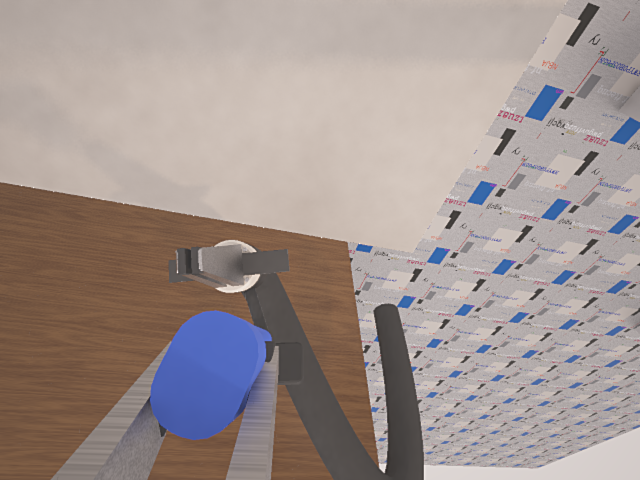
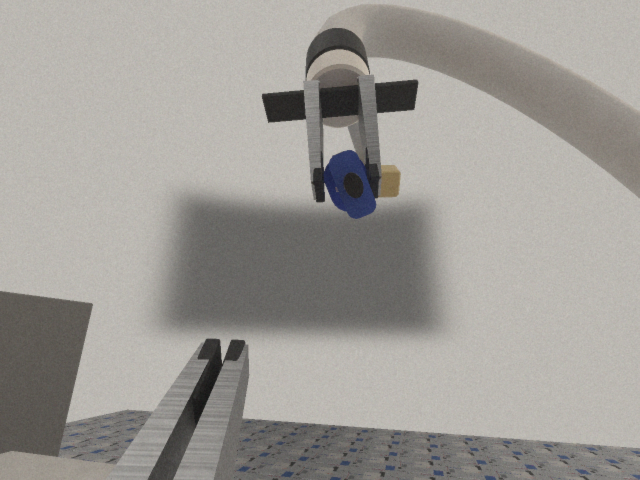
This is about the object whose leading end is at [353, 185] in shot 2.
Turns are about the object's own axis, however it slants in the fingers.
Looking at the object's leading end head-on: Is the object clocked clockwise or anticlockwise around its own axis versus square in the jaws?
anticlockwise
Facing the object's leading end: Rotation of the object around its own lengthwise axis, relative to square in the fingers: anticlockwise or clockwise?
anticlockwise
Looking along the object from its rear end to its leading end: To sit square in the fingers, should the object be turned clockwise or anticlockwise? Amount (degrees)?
anticlockwise, 18 deg
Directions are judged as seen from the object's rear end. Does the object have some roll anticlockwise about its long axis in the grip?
no
